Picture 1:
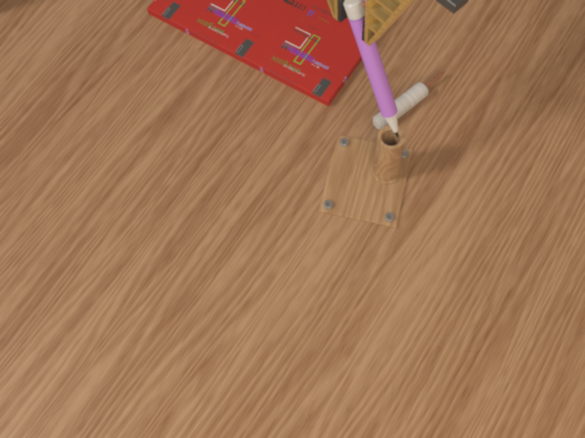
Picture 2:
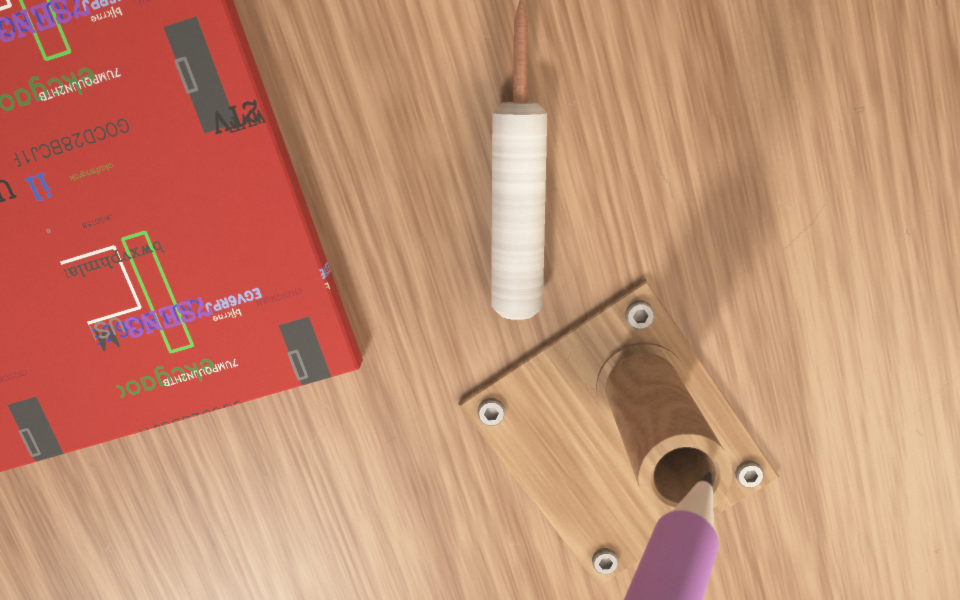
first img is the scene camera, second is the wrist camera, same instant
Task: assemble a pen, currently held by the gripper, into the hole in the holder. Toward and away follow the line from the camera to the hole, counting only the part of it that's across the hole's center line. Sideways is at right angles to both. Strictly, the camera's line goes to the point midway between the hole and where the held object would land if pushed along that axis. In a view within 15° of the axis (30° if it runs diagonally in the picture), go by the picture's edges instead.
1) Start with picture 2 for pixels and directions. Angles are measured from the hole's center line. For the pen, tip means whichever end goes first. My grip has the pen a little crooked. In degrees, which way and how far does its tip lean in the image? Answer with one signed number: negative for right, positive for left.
-22°
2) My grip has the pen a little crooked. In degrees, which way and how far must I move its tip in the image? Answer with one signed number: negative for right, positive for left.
22°
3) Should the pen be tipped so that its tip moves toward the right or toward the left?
Its tip should move toward the left.
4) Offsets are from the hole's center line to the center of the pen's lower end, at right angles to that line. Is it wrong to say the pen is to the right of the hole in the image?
No
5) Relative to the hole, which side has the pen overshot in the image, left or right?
Right
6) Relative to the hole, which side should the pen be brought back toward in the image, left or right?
Left
